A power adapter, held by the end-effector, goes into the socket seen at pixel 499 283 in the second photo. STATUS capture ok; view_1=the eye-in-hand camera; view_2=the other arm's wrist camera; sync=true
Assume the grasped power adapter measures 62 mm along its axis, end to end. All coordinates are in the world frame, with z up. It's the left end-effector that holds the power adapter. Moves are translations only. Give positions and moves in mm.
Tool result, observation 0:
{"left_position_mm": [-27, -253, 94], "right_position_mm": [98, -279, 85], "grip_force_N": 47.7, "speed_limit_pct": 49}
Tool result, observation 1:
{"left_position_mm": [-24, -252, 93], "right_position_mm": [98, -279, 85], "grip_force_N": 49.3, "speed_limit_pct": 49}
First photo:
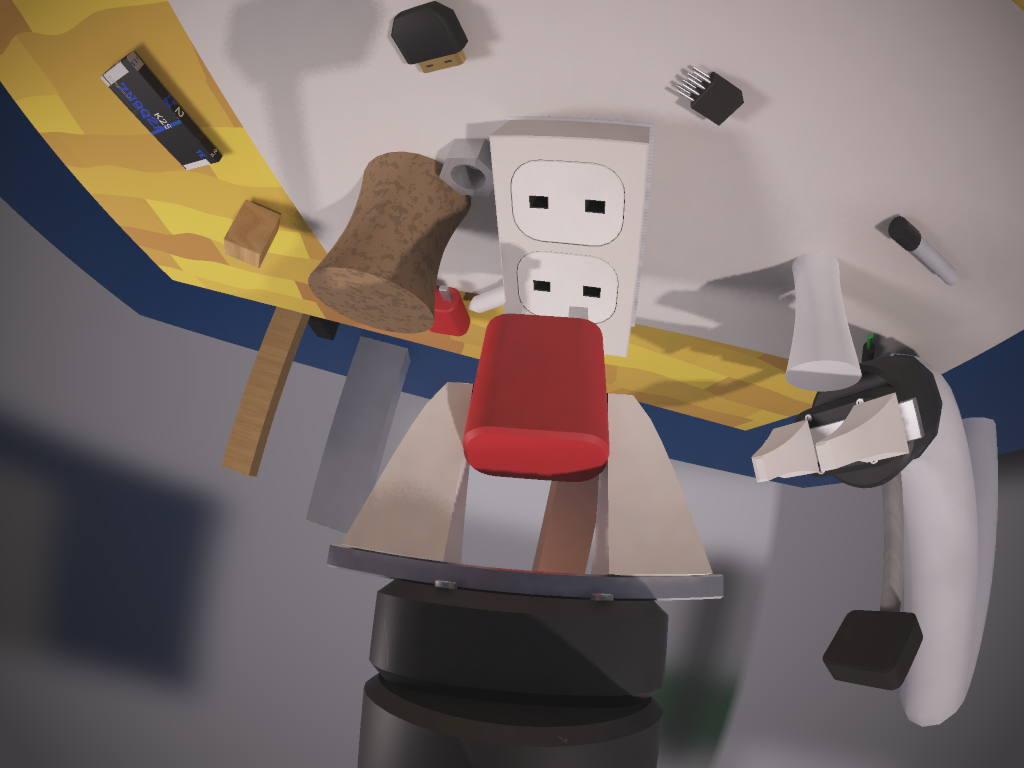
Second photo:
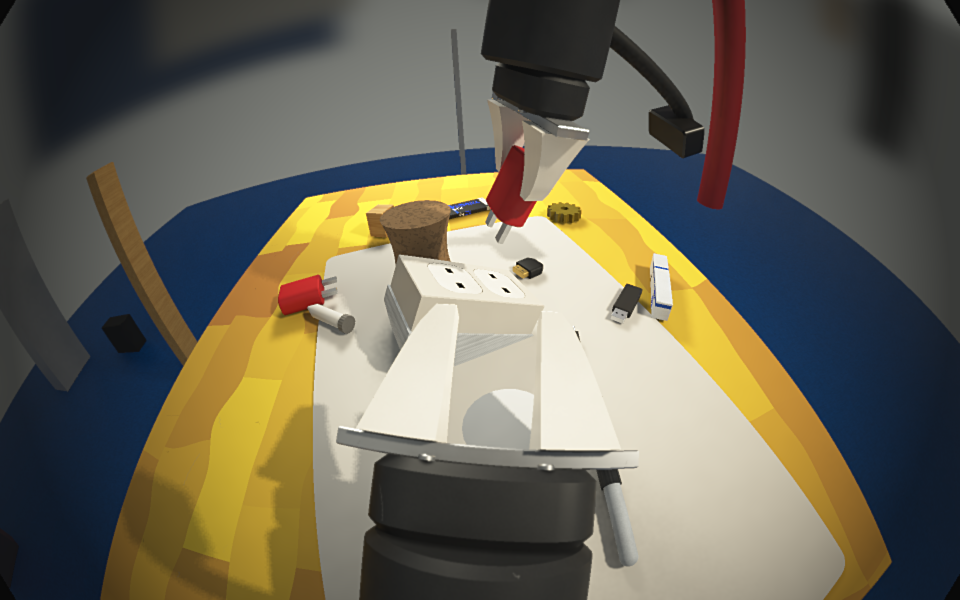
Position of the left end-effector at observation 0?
[-27, -253, 94]

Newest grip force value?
49.3 N
